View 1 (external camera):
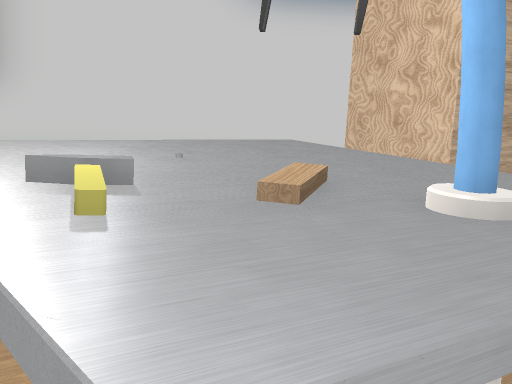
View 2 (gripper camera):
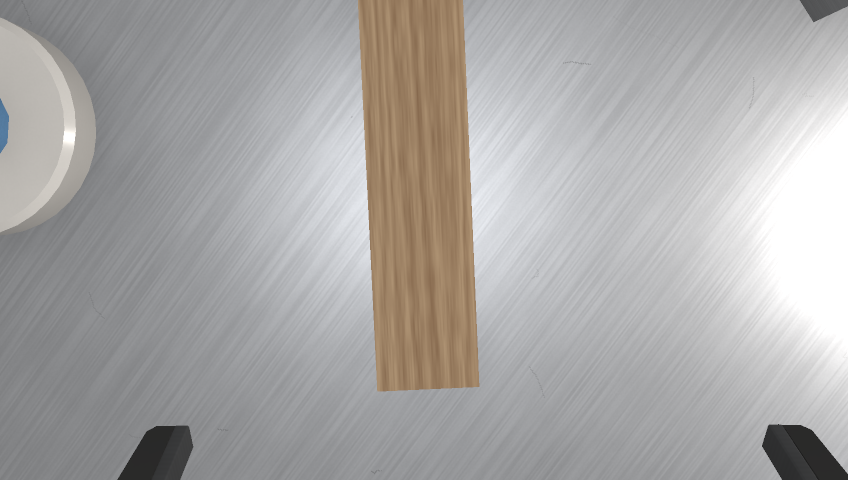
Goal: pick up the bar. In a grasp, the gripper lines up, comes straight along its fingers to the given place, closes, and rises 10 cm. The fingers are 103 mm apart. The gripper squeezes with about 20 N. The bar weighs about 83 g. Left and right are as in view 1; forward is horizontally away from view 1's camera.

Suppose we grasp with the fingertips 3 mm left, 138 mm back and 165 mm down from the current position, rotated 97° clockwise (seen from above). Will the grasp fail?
Yes.
